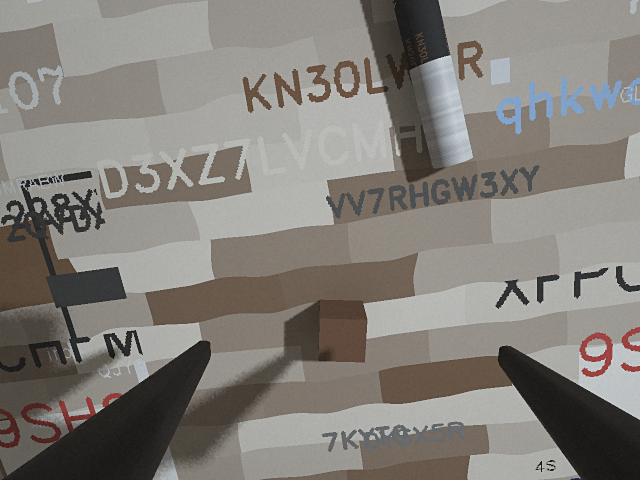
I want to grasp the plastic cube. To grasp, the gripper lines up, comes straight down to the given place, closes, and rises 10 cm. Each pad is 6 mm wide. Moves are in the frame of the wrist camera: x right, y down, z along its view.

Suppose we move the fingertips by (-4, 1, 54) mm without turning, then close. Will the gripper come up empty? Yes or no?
Yes

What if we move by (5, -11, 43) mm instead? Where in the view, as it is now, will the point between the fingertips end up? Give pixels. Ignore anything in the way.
(357, 292)

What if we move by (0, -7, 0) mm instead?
(354, 327)

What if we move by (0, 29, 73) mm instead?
(340, 368)

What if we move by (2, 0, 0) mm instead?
(361, 351)

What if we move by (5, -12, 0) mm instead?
(372, 309)

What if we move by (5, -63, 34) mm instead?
(360, 153)

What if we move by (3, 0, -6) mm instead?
(368, 358)

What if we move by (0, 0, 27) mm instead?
(347, 329)
